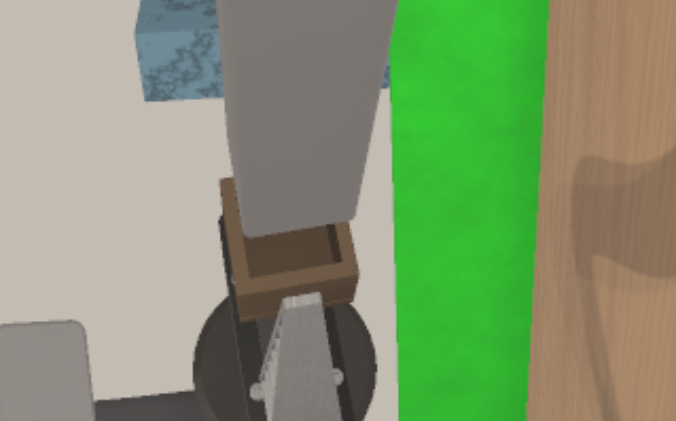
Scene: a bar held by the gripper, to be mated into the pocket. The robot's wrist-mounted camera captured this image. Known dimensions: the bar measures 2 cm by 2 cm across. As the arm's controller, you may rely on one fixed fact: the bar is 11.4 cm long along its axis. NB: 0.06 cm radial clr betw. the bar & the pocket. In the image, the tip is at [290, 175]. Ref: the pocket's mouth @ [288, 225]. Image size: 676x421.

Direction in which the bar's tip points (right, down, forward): [-0.03, 0.48, 0.88]
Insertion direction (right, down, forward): [-0.03, 0.48, 0.88]
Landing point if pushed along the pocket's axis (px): [286, 275]
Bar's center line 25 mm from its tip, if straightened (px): [292, 120]

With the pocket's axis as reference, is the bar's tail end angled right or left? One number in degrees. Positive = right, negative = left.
0

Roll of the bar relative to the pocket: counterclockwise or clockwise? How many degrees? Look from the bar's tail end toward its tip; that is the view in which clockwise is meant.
0°

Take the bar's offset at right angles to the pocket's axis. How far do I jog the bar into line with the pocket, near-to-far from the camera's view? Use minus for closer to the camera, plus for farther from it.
+12 mm

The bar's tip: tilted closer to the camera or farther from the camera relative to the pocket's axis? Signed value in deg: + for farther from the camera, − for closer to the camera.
0

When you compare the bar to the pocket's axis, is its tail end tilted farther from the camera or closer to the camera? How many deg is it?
0°
